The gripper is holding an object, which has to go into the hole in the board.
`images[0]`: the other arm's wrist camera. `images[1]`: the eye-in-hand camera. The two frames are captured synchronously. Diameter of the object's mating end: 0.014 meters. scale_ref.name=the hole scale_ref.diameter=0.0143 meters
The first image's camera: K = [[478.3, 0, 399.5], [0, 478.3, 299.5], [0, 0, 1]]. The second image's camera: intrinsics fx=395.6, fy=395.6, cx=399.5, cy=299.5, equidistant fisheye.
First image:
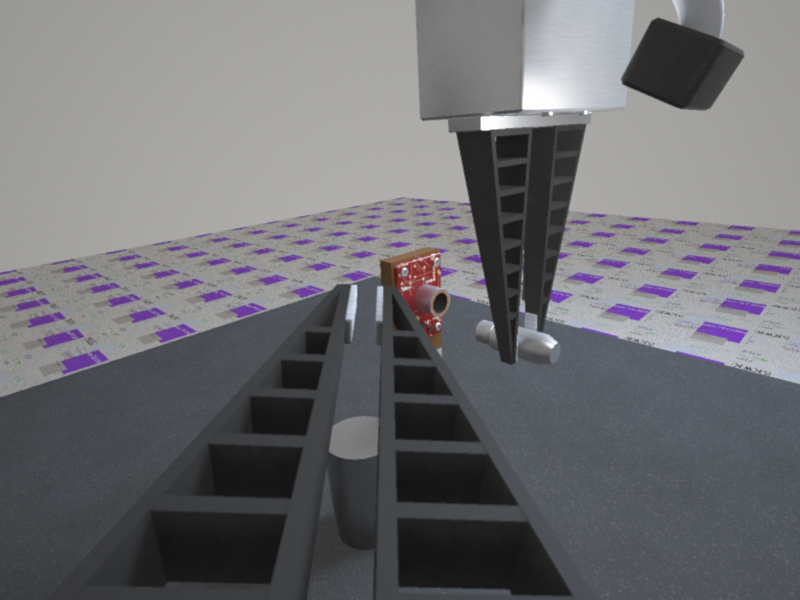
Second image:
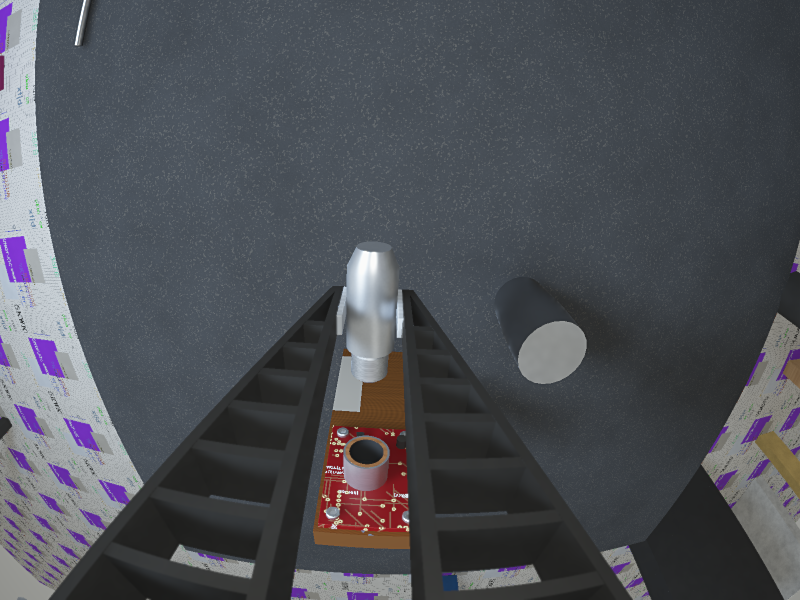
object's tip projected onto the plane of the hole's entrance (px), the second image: [366, 434]
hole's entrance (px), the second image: [366, 451]
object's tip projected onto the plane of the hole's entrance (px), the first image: [440, 317]
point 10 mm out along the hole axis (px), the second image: [367, 434]
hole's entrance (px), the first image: [440, 303]
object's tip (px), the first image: [479, 330]
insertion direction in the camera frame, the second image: [-0.08, 0.90, 0.43]
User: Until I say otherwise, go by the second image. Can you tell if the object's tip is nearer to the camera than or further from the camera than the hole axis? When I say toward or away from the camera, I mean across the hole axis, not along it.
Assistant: further
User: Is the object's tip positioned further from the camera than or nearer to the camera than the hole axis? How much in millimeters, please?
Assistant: 10.6 mm further
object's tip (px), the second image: [369, 375]
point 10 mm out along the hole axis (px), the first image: [451, 306]
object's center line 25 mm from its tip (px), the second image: [371, 318]
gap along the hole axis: 32.2 mm
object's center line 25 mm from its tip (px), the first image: [513, 340]
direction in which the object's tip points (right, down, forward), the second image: [-0.07, 0.90, 0.44]
